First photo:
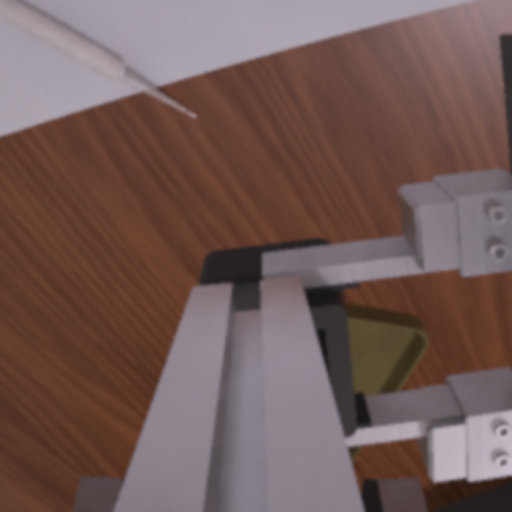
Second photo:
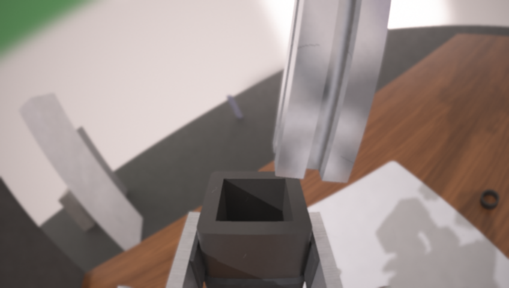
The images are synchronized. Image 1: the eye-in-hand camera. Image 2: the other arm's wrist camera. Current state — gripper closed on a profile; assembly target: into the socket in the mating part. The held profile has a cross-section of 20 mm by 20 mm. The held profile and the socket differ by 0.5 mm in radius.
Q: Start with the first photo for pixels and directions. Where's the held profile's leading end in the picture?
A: (251, 333)

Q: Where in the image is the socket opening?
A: (279, 381)

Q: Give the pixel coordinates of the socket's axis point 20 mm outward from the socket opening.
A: (282, 426)

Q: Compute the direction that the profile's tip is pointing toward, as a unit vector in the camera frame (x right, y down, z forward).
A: [0.05, -0.15, 0.99]

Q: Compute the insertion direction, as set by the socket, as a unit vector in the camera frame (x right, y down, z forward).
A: [0.05, -0.27, 0.96]

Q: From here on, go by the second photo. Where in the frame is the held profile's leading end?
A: (306, 161)

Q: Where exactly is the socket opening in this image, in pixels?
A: (254, 197)

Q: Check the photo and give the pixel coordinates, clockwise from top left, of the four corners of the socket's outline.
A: (223, 178), (285, 178), (293, 221), (215, 221)

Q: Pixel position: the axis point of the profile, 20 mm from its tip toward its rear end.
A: (321, 96)

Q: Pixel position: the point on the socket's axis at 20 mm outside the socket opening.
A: (254, 137)

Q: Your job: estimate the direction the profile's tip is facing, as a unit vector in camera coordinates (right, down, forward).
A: [-0.11, 0.89, 0.44]

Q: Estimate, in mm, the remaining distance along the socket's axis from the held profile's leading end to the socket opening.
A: 10.6 mm

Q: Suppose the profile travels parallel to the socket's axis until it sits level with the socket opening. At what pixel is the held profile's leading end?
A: (303, 189)

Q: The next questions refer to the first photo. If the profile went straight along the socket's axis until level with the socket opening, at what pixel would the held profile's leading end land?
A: (251, 313)

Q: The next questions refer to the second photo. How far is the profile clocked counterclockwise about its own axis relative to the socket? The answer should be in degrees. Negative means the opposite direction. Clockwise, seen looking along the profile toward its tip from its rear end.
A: -1.9

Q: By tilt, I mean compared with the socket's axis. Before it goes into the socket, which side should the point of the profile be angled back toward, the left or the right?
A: It should be angled back toward the right.

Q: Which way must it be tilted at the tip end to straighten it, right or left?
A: right

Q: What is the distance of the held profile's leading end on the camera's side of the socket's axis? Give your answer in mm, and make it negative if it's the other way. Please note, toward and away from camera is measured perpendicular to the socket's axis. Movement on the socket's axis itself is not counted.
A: -5.8

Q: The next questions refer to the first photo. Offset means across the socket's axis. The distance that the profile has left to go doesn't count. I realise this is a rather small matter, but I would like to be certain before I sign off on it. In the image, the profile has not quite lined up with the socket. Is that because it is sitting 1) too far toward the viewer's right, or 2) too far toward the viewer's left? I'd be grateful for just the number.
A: 2
